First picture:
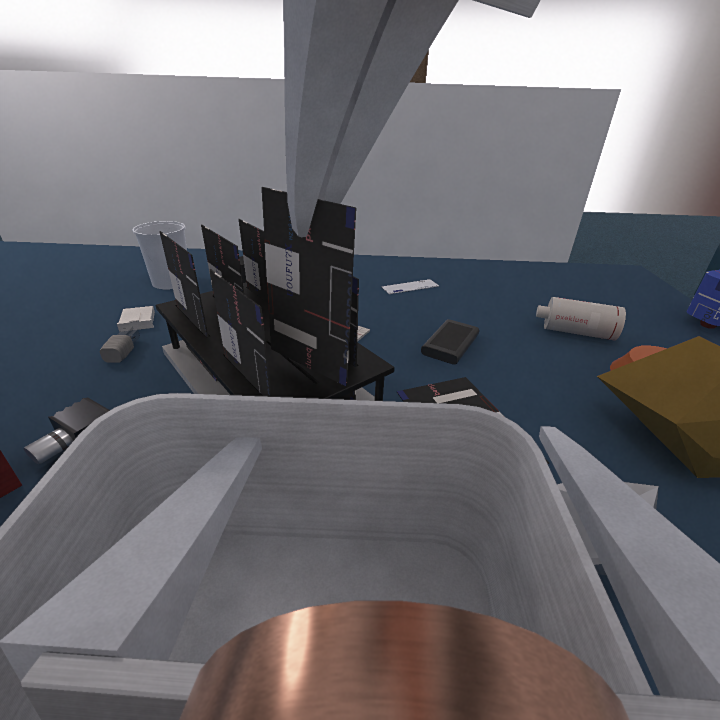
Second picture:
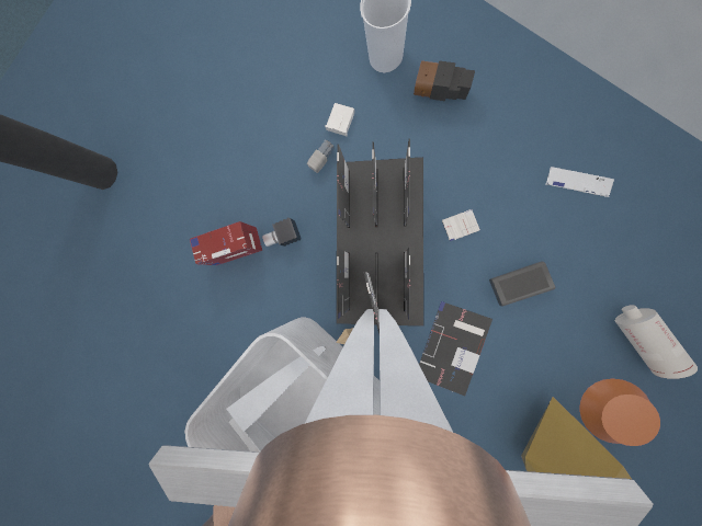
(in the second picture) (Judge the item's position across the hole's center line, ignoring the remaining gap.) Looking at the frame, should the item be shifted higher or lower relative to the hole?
Higher
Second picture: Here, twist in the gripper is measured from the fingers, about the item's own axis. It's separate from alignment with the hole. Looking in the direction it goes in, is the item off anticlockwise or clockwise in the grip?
anticlockwise
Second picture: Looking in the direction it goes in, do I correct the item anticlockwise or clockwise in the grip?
clockwise
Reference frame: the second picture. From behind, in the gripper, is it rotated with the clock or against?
against
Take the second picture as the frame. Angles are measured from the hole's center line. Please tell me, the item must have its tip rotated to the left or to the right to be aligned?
To the right.
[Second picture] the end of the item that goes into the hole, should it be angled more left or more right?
right
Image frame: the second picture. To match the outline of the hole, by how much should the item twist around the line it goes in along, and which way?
Clockwise, 14°.
